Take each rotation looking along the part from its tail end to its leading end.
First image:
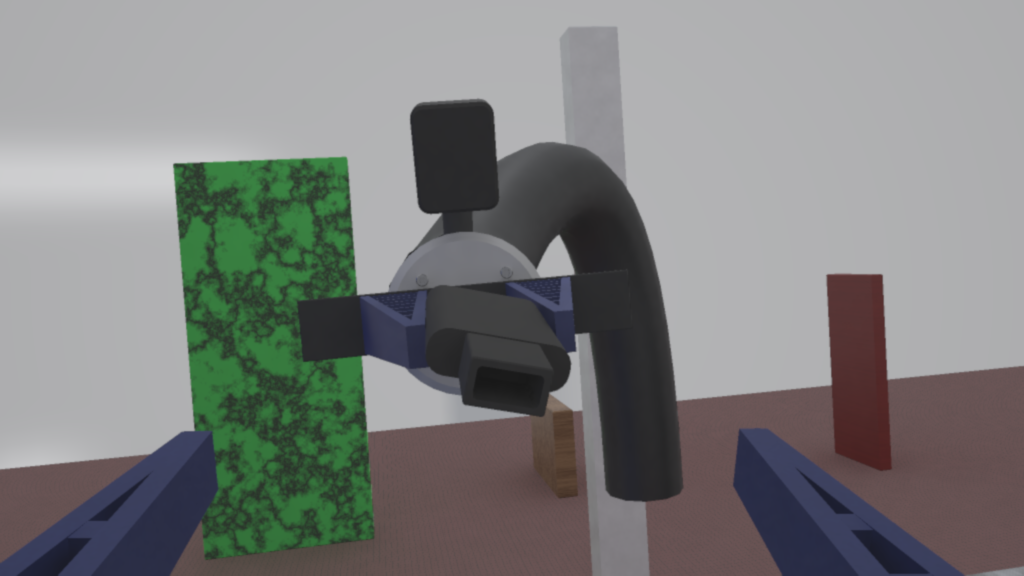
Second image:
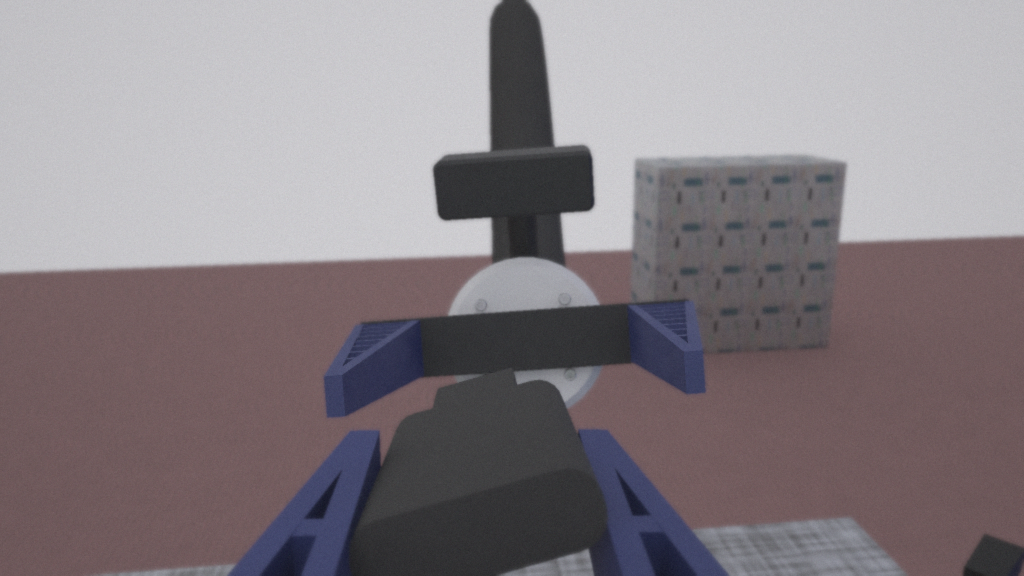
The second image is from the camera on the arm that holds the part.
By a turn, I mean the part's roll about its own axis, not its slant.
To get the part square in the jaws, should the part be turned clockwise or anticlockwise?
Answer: clockwise

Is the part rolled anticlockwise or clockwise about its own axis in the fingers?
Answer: anticlockwise
